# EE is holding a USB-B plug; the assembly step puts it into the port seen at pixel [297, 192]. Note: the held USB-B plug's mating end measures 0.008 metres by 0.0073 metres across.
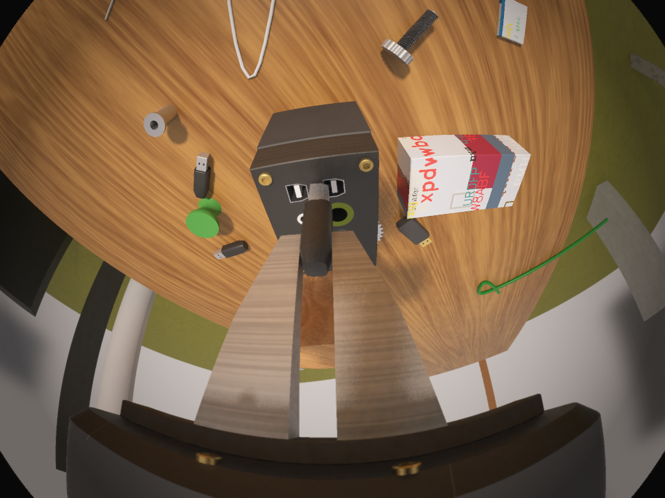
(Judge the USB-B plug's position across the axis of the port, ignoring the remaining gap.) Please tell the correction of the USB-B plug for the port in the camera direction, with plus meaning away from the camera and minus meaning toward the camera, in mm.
+2 mm
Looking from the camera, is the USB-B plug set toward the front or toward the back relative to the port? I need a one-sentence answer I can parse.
It is set toward the front.
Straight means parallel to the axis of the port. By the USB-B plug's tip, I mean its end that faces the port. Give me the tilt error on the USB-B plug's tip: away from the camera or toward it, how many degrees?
Toward the camera, 4°
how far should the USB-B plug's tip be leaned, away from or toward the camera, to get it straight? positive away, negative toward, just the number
+4°
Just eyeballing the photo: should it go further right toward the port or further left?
It should go further left.
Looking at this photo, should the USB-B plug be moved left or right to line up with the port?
It should be moved left.
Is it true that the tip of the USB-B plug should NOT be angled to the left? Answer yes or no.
no
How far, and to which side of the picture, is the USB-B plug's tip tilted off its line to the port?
3° to the right
